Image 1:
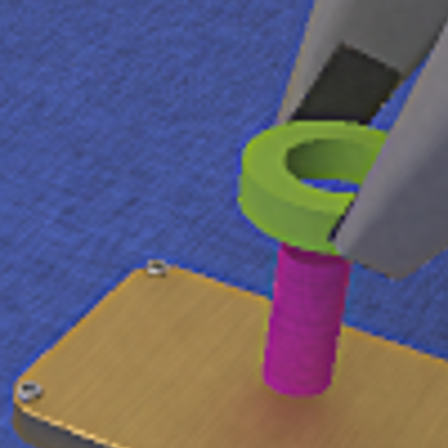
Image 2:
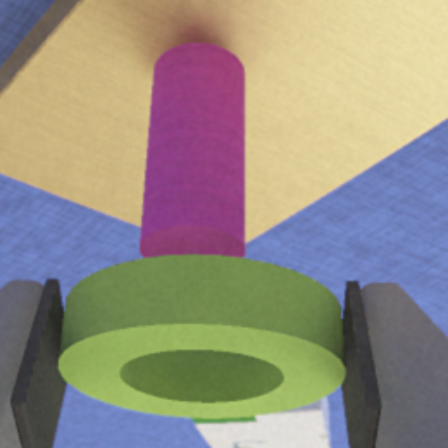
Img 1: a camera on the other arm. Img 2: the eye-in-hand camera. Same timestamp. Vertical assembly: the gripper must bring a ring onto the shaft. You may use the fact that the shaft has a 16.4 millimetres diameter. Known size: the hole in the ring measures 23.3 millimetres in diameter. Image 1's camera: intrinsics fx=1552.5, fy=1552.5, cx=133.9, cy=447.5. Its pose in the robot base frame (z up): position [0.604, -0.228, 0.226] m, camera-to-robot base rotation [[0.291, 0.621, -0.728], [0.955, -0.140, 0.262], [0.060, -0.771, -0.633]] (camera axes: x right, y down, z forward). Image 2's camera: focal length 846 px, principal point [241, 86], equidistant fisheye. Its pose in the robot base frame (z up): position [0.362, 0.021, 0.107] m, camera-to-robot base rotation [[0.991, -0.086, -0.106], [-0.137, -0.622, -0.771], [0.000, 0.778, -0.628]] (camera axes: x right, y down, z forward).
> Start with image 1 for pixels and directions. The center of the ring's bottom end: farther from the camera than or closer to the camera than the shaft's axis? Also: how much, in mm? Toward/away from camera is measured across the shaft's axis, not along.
closer, 1.5 mm

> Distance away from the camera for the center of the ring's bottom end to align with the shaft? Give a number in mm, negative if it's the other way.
1.5
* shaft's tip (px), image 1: [317, 246]
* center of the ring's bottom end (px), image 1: [332, 205]
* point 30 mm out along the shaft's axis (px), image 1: [336, 123]
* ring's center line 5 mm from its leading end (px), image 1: [335, 184]
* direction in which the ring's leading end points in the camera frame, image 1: [-0.06, 0.77, 0.63]
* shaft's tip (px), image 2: [192, 251]
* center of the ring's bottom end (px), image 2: [203, 316]
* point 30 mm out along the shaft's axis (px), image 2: [186, 439]
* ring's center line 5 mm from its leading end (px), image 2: [202, 348]
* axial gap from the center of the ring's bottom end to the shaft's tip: 11.5 mm
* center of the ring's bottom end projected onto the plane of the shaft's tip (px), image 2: [204, 248]
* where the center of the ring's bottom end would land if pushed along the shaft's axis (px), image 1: [324, 250]
